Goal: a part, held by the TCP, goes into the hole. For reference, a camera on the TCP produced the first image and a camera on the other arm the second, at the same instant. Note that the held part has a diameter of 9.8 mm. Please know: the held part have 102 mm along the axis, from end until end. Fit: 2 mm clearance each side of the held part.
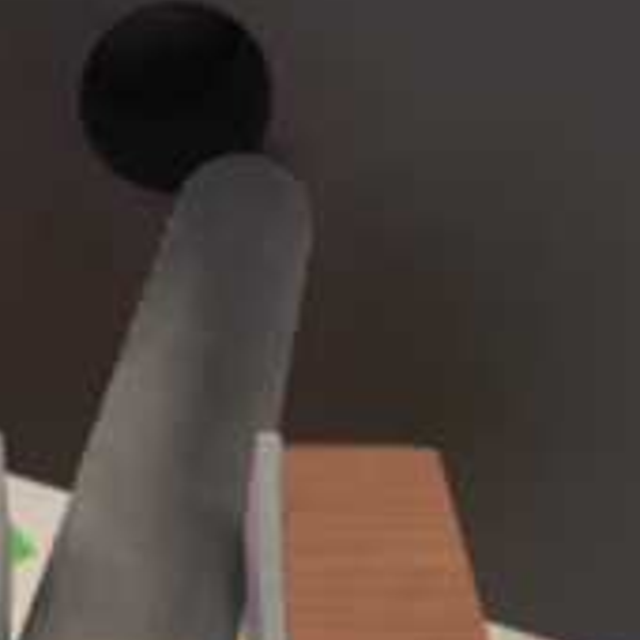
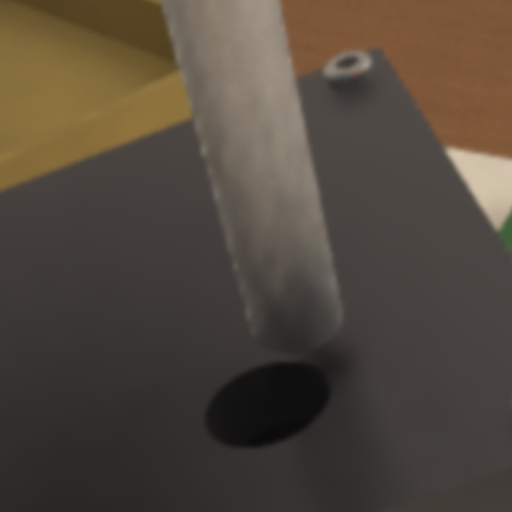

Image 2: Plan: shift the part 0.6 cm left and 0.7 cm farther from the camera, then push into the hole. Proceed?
No. That move goes the wrong way. Tilt the part's rear end 6° left and 8° farther from the camera, pivoting on its tip. Shift the part 0.6 cm left and 0.7 cm closer to the camera. Then guide it straight in.

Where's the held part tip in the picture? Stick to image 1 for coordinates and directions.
[243, 221]

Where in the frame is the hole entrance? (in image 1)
[176, 98]

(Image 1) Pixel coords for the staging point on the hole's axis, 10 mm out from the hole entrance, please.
[186, 130]

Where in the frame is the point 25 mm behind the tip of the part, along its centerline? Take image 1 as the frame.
[210, 343]

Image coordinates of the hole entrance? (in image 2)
[267, 403]

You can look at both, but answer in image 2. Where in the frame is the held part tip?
[296, 320]

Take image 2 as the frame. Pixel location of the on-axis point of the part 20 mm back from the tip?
[256, 151]

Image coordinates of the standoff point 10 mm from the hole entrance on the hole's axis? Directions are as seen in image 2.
[233, 322]

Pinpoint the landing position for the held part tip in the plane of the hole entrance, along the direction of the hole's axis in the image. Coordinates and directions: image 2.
[306, 346]

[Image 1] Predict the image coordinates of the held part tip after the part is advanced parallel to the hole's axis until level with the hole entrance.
[239, 209]

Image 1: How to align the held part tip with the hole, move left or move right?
left

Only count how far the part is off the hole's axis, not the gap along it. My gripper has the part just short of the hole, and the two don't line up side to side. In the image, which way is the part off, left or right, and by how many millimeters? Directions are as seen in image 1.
Right, 5 mm
